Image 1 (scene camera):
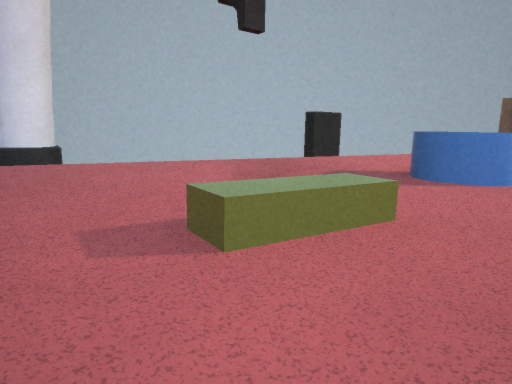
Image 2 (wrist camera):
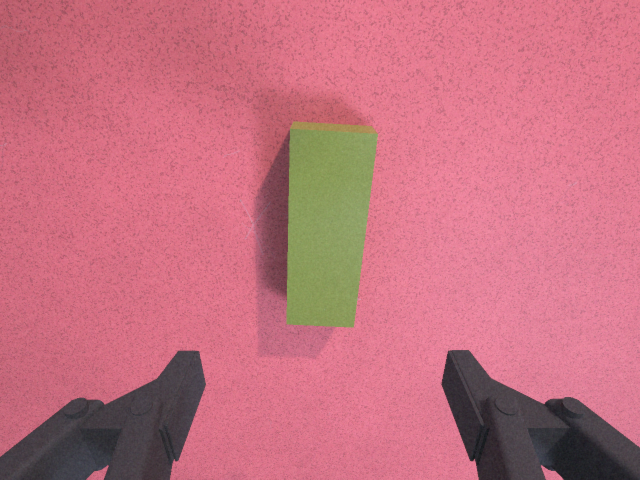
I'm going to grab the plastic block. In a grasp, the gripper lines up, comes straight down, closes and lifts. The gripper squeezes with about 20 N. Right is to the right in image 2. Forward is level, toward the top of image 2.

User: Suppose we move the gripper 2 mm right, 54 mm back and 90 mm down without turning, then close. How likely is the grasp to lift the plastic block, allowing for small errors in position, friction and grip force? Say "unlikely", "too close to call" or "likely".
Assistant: too close to call

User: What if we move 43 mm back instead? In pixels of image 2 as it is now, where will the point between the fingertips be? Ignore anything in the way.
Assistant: [322, 460]

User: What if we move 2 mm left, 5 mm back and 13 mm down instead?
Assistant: [316, 348]

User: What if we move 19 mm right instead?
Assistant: [390, 367]

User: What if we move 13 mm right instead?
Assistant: [368, 367]

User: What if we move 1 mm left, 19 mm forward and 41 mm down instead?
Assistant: [321, 245]

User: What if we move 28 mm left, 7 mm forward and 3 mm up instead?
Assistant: [220, 357]

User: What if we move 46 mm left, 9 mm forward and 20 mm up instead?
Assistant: [121, 405]
